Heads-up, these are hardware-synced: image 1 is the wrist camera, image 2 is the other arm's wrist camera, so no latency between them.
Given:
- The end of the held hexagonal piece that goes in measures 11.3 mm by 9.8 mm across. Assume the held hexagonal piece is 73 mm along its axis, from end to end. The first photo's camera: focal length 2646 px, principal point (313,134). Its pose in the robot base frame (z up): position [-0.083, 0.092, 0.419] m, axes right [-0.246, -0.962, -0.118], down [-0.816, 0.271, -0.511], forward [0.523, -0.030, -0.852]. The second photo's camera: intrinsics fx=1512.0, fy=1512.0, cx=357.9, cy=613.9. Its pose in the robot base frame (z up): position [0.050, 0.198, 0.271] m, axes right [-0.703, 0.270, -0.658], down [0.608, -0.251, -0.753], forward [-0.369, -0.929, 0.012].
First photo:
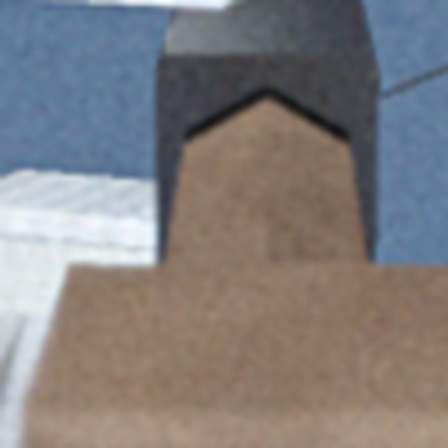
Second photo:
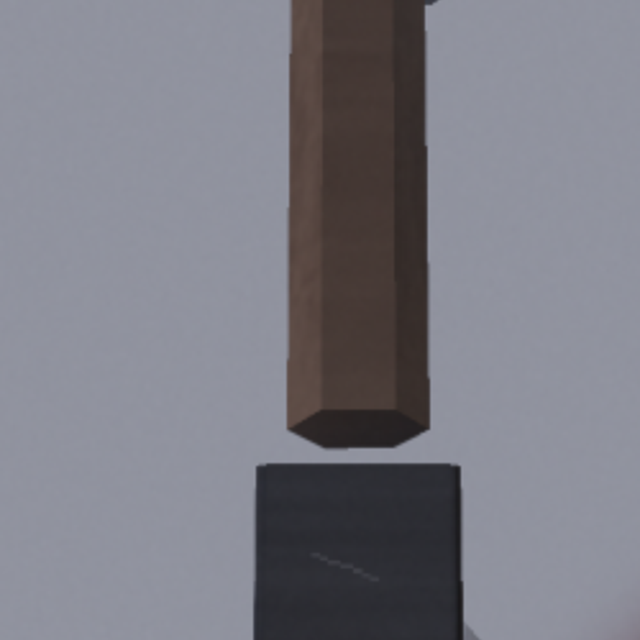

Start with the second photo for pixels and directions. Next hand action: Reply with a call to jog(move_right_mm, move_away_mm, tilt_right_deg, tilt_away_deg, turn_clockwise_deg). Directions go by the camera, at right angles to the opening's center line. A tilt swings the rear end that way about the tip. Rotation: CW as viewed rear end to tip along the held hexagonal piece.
jog(0.0, 0.0, 0, 0, 0)
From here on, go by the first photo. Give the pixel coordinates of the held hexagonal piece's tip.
(266,193)
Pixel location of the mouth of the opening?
(266,176)
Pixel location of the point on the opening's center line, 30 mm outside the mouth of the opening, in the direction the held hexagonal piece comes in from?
(264,295)
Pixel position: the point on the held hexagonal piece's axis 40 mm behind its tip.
(265,375)
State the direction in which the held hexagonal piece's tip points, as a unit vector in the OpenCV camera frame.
[-0.02, -0.18, 0.98]
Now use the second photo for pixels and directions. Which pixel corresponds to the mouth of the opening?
(358,489)
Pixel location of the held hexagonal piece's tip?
(358,429)
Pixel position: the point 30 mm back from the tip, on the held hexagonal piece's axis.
(357,82)
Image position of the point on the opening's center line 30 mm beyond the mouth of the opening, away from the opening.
(358,135)
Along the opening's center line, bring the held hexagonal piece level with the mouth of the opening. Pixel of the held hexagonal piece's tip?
(358,489)
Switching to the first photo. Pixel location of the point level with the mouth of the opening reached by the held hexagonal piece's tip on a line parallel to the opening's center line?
(266,176)
